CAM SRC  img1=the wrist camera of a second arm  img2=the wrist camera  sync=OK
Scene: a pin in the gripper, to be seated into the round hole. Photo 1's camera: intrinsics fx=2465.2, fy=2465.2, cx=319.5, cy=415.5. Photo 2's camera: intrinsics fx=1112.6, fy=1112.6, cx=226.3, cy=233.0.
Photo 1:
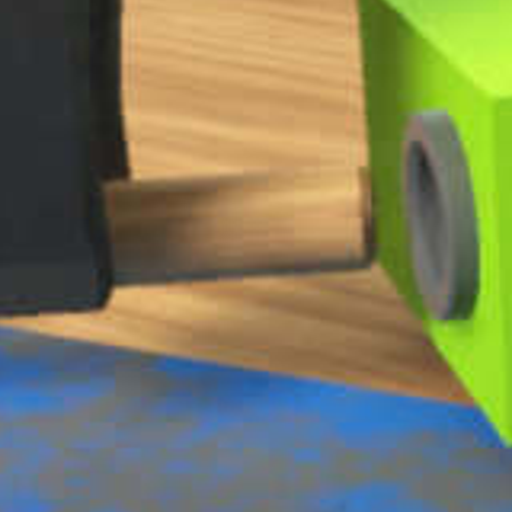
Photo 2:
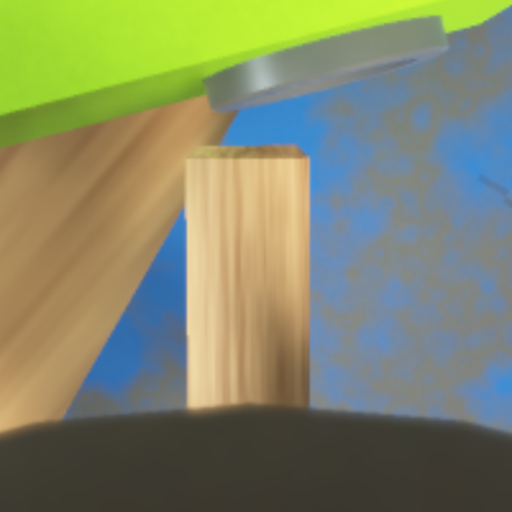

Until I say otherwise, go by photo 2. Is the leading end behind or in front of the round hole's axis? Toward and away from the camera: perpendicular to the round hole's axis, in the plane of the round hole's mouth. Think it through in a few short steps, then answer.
Photo 2: leading end at (247,145), round hole at (329,83)
Photo 1: leading end at (374,216), round hole at (424,217)
Let g be the gap along the axis, d the offset away from photo 2's camera, and s the offset to the right in photo 2
s ≈ -8.6 mm
In photo 2 it looks 3.6 mm out along the axis: 1.0 g + 0.05 d = 3.6
In photo 1 it looks -0.9 mm across the axis (down is positive): 0.96 d + 0.27 s = -0.9
Solving: g = 3.5 mm, d = 1.5 mm
Final answer: Behind

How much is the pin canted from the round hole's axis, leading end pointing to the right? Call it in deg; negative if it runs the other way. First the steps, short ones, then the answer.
Leading end at (247,145)
20 mm back along its center line: (248,359)
If it were straight, that would be at (300,353)
The difference has a component of 51.4 px to the left
At about 10.68 px/mm, that's 51.4 / 10.68 = 4.8 mm
Its tail end leans asin(4.8 / 20) = 14° that way, so its leading end points to the right
Final answer: 14
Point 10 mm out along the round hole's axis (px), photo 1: (330,230)
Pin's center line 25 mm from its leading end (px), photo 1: (143,232)
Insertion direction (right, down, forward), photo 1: [0.98, -0.14, 0.15]
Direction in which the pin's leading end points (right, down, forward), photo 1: [0.99, -0.07, -0.08]
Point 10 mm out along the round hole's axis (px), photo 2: (355,190)
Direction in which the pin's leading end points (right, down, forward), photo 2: [-0.01, -1.00, -0.08]
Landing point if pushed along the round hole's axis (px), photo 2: (237,107)
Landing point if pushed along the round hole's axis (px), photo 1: (407,211)
